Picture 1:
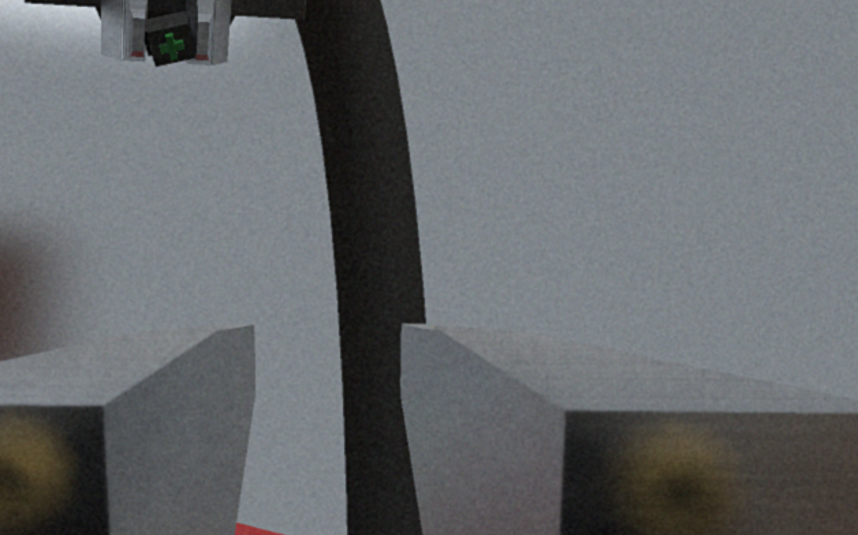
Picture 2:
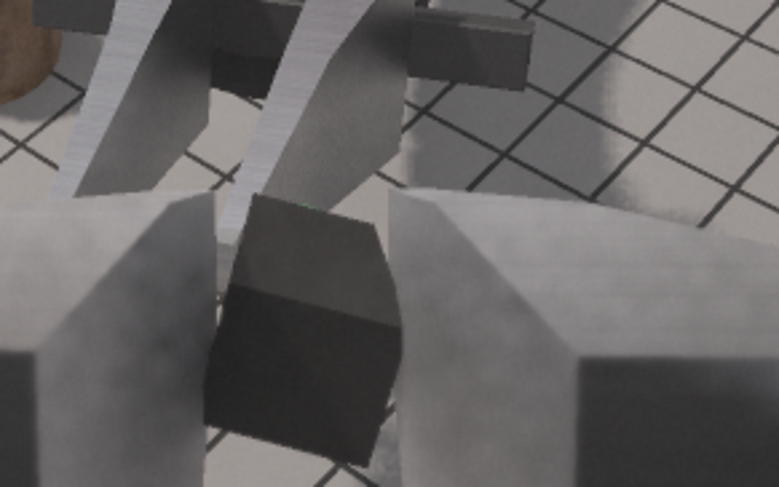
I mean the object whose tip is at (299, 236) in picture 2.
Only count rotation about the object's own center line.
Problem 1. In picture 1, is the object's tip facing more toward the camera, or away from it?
Toward
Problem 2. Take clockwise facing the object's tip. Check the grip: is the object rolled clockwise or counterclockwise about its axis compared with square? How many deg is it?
15° counterclockwise
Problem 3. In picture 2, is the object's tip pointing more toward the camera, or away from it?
Away
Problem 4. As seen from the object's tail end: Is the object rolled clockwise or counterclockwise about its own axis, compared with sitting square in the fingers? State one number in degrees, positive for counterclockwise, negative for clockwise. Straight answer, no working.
-15
